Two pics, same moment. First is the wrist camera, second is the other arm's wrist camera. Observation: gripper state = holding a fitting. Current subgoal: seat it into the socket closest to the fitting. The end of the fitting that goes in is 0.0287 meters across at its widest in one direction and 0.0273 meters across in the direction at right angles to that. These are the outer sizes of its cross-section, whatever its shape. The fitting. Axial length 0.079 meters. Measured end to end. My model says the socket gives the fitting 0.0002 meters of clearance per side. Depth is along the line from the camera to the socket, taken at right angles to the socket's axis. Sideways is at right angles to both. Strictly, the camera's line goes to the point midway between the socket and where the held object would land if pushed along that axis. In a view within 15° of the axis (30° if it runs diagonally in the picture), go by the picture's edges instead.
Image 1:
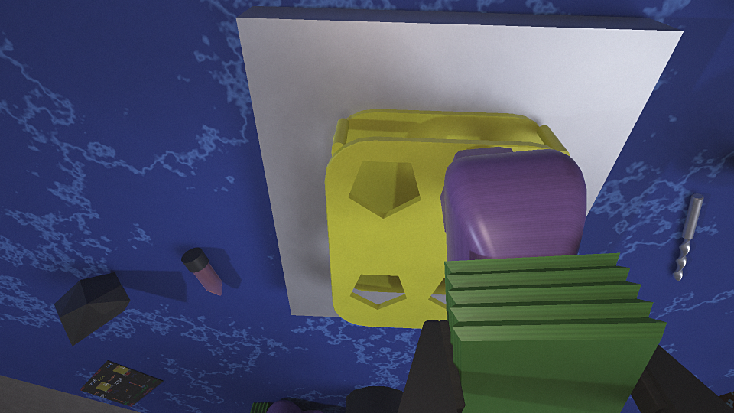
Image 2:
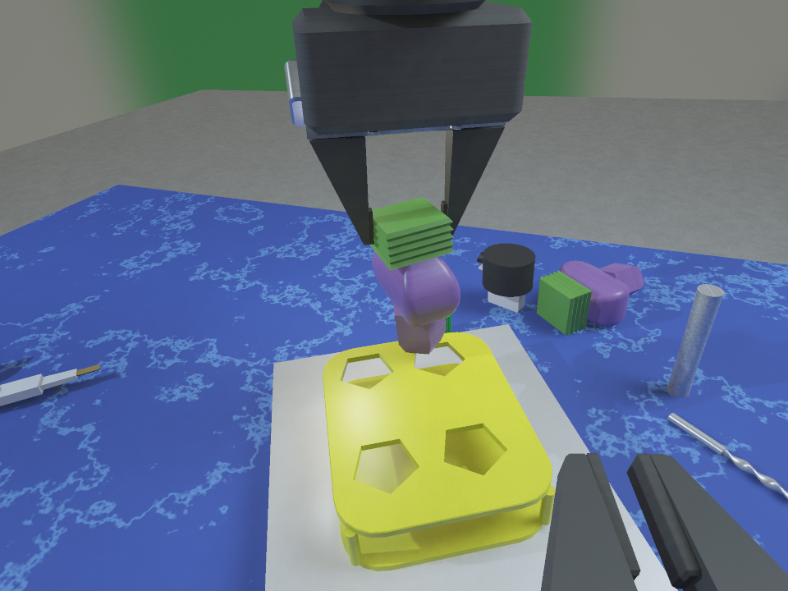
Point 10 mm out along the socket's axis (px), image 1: [493, 209]
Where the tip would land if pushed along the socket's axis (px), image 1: [476, 166]
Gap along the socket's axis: 2.6 mm
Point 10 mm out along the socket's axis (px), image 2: [437, 343]
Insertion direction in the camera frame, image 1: [0.04, -0.62, 0.78]
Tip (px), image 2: [420, 343]
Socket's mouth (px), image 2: [437, 358]
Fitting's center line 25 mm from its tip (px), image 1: [491, 213]
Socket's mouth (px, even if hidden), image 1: [487, 193]
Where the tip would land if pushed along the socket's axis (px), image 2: [421, 346]
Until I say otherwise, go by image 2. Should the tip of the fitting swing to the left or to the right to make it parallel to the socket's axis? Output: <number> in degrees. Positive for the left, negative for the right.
+3
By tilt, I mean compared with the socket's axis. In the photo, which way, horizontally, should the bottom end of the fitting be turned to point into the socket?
Left
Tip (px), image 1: [478, 170]
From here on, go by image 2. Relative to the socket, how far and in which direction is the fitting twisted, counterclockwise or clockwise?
It's twisted 10° counterclockwise.
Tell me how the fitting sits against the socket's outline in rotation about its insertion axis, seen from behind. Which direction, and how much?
Counterclockwise, 10 degrees
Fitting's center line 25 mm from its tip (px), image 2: [416, 306]
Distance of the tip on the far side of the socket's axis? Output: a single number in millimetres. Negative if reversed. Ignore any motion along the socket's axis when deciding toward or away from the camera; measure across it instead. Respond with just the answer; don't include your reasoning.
+10.1
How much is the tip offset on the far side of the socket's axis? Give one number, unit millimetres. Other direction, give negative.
+10.1
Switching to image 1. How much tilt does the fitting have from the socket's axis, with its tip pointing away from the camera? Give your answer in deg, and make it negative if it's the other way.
+3
